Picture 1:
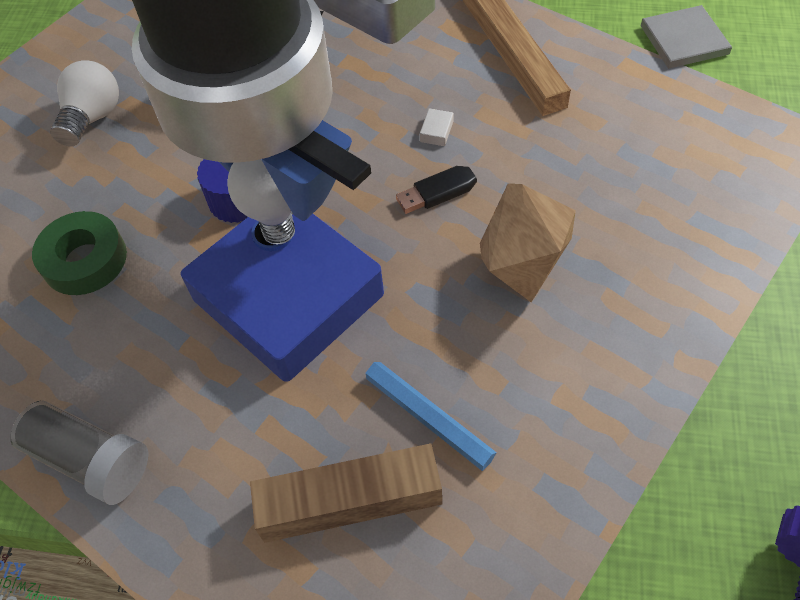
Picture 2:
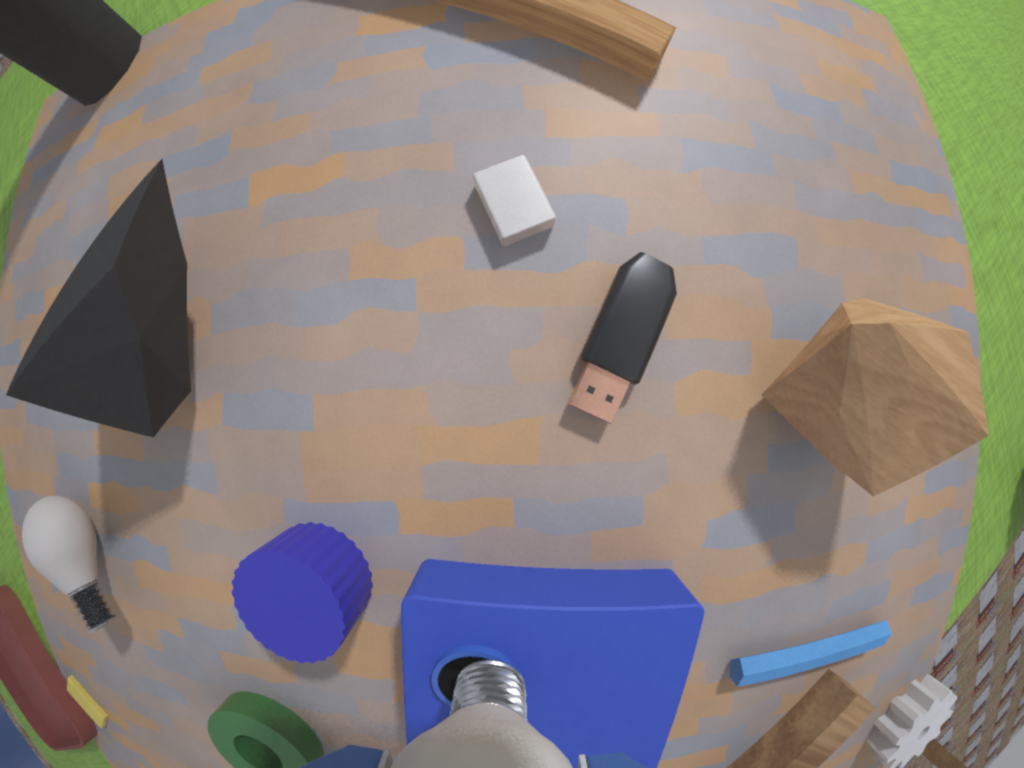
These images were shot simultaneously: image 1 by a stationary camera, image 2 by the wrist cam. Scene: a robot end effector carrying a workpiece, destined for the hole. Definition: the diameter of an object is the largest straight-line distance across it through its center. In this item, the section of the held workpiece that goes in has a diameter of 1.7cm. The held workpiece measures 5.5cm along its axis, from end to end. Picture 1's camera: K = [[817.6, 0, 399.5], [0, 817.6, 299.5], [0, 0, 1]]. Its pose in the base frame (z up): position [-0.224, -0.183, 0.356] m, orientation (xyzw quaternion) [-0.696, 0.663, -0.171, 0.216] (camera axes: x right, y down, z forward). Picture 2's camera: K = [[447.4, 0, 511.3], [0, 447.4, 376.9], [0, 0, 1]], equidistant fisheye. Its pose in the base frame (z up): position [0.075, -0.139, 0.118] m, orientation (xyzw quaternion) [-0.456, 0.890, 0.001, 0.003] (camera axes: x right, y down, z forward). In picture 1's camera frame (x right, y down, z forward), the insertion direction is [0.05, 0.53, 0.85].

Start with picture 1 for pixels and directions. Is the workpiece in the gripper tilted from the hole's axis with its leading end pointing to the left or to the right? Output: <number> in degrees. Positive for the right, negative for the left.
0
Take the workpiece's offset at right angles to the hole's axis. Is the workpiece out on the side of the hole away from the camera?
No
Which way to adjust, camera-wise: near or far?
Far.
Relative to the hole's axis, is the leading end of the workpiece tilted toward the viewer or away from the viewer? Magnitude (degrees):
0°
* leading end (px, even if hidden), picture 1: (279, 232)
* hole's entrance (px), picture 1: (272, 230)
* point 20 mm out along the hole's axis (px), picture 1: (264, 206)
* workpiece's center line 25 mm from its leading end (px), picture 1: (270, 201)
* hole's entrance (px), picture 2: (474, 684)
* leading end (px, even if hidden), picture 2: (490, 684)
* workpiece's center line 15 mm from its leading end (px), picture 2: (488, 724)
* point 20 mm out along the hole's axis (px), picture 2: (467, 738)
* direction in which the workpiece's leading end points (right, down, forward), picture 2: [0.00, 0.00, 1.00]
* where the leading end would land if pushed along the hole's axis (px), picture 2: (490, 681)
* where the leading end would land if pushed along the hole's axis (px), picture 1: (279, 233)
